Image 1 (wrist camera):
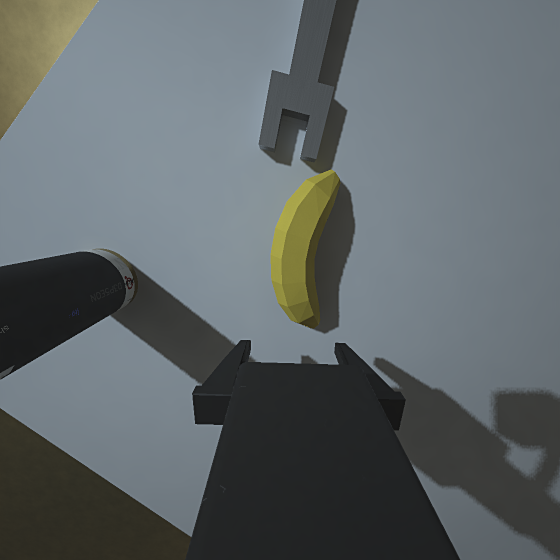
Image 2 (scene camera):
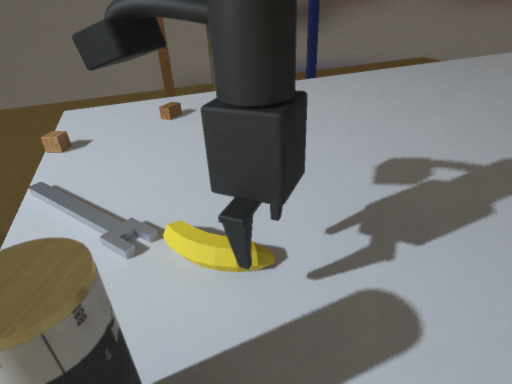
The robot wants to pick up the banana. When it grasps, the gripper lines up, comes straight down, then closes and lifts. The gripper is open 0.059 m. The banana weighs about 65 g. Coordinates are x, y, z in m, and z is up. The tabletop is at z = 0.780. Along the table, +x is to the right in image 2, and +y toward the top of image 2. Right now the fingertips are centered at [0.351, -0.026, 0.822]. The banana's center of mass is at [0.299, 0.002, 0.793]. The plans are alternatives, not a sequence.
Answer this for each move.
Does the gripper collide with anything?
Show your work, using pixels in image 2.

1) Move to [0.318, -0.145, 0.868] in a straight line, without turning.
Path of the gripper's tip: [262, 240] to [193, 328]
Height above the table: 0.042 m to 0.088 m
Nothing is in the way.
Answer: No.

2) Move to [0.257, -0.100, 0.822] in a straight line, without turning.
Path of the gripper's tip: [262, 240] to [121, 317]
Height above the table: 0.042 m to 0.042 m
After 0.093 m, the body of the gripper hits the can at [91, 296].
Answer: Yes.

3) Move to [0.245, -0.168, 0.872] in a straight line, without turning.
Path of the gripper's tip: [262, 240] to [8, 374]
Height above the table: 0.042 m to 0.092 m
After 0.088 m, the body of the gripper hits the can at [89, 272].
Answer: Yes.
